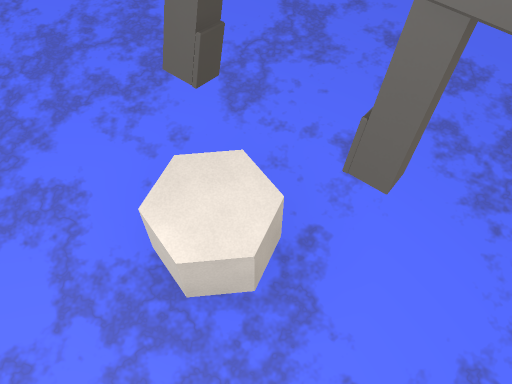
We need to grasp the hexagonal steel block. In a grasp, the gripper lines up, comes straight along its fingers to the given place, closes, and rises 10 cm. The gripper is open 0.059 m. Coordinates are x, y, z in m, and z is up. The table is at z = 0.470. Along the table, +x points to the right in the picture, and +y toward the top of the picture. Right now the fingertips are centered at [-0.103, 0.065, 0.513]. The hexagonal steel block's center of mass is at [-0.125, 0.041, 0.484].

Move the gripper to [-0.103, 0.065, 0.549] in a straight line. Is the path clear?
Yes.
